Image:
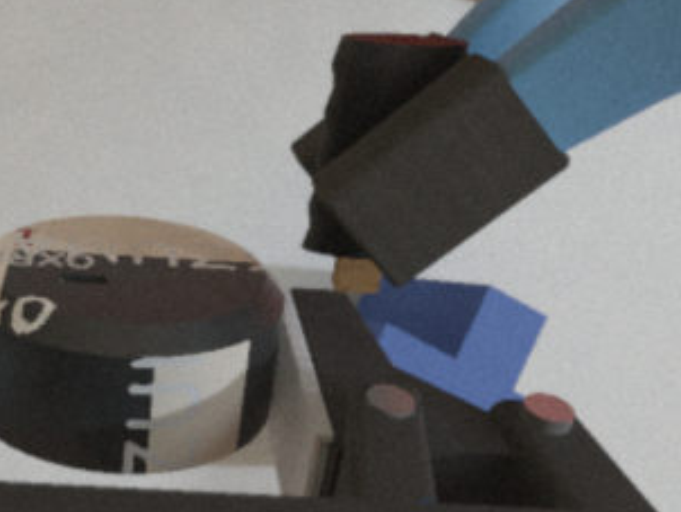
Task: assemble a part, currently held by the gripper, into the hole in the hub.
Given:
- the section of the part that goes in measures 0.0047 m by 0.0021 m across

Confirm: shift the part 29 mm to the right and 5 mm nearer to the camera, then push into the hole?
Not yet. That move goes the wrong way. Swing the part's rear end 7 deg further from the camera, pivoting on its tip. Move the part 29 mm to the left and 5 mm nearer to the camera. Then push it straight in.
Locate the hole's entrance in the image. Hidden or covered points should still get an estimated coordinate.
(84, 278)
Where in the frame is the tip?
(354, 287)
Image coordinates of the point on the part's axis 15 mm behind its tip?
(379, 162)
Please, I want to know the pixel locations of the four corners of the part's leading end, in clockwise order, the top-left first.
(330, 281), (373, 284), (377, 293), (334, 291)
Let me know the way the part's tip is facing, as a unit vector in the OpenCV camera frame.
[-0.04, 0.87, 0.49]
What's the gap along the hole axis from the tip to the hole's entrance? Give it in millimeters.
0 mm
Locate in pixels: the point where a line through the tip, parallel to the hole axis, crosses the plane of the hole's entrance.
(353, 290)
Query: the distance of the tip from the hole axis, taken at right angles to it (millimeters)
30 mm
